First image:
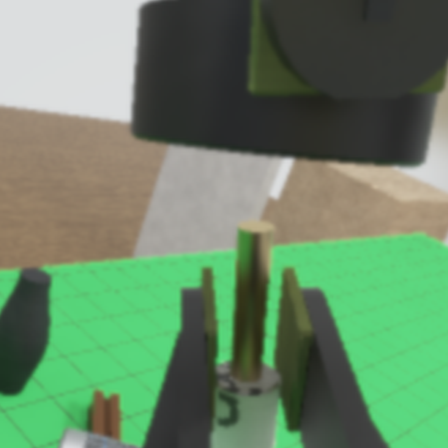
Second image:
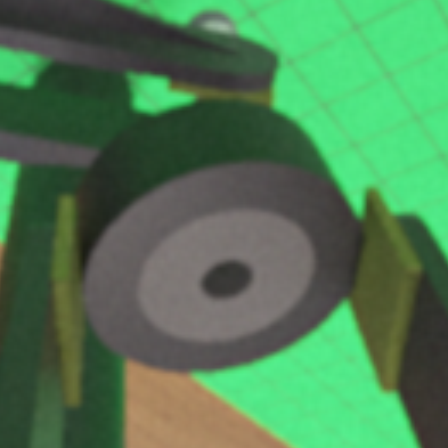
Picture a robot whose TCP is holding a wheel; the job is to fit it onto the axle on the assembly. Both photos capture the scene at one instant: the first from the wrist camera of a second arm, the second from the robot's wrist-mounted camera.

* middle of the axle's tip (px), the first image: (255, 226)
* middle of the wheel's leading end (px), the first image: (273, 150)
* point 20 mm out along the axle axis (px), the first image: (263, 112)
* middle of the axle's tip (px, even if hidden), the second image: (244, 165)
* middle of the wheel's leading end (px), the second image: (201, 206)
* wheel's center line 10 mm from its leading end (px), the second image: (214, 244)
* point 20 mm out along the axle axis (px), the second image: (259, 223)
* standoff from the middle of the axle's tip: 15.7 mm
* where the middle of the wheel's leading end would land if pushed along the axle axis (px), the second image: (194, 162)
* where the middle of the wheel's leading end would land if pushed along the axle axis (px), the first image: (266, 244)

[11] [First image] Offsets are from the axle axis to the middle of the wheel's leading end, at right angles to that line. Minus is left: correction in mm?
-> -2.0 mm

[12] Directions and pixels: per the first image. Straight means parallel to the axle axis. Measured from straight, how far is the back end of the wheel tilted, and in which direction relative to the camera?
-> 9.5°, away from the camera

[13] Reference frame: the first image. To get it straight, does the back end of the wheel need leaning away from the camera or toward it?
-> Toward the camera

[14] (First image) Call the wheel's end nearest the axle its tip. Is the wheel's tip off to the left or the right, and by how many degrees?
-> The left, 3.3°

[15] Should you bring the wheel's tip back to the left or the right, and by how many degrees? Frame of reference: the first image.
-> The right, 3.3°

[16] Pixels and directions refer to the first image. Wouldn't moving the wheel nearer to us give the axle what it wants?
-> No
